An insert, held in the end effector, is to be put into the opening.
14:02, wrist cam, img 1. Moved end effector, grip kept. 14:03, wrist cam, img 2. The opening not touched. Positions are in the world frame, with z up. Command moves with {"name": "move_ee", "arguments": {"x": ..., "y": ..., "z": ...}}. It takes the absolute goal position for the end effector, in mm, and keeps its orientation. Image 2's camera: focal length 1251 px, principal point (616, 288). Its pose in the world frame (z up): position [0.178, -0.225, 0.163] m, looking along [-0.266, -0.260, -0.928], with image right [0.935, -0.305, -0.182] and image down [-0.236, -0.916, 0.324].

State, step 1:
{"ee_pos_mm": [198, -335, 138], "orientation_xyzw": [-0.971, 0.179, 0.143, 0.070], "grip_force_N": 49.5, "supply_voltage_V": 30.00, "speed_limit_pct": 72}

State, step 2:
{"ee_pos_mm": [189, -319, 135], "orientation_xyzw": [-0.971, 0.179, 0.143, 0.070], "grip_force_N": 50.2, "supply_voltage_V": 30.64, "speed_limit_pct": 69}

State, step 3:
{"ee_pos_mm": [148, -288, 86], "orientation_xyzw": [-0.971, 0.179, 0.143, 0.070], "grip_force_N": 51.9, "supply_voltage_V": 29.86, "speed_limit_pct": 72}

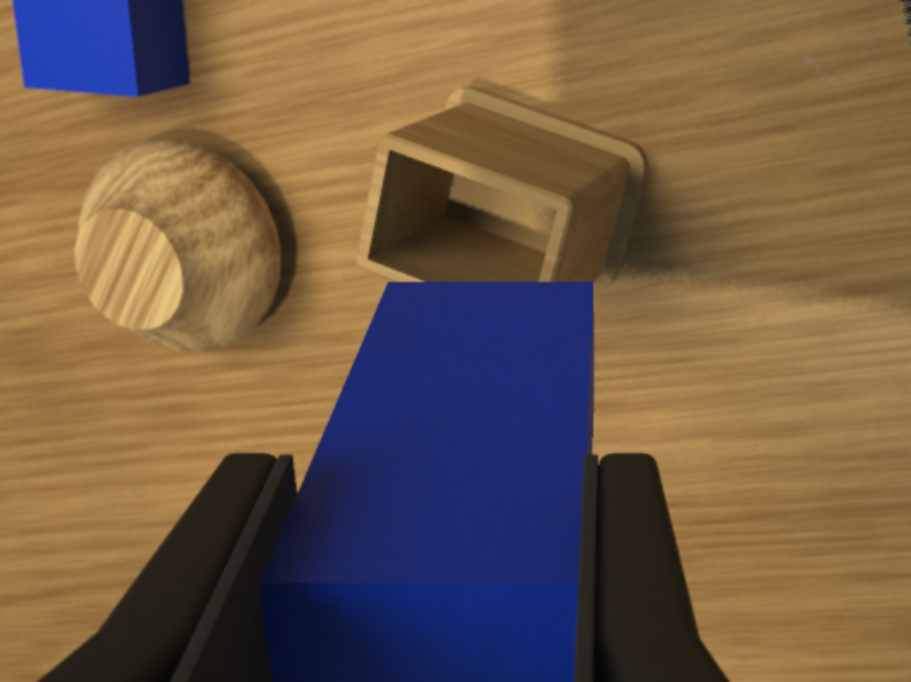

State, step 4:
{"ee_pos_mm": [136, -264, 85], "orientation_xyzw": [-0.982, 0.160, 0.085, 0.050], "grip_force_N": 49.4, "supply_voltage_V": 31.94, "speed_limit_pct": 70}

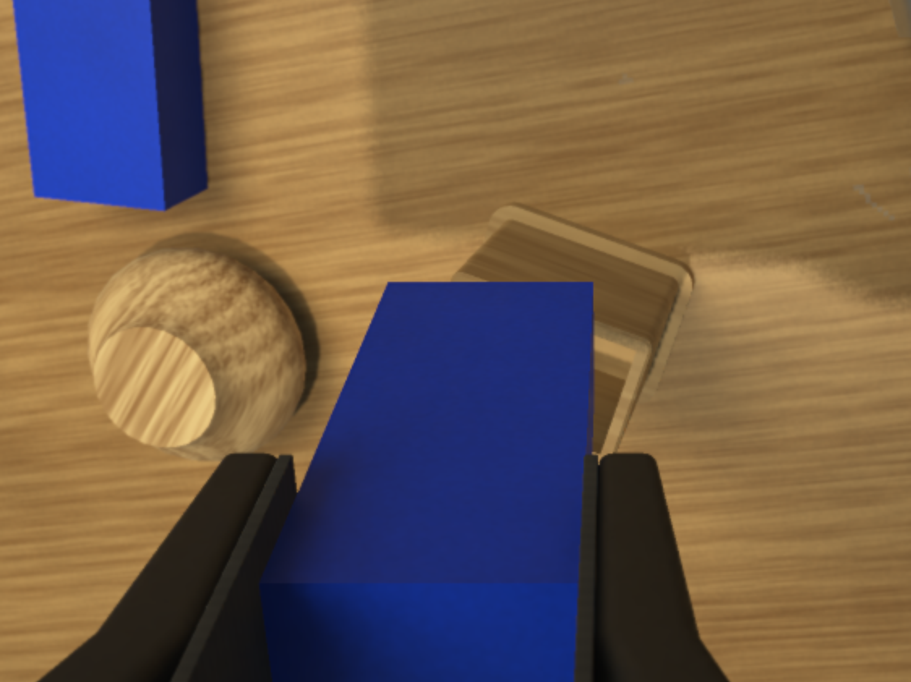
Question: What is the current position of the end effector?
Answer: [136, -264, 85]

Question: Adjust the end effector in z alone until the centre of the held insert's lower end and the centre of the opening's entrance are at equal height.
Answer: {"name": "move_ee", "arguments": {"x": 136, "y": -264, "z": 56}}
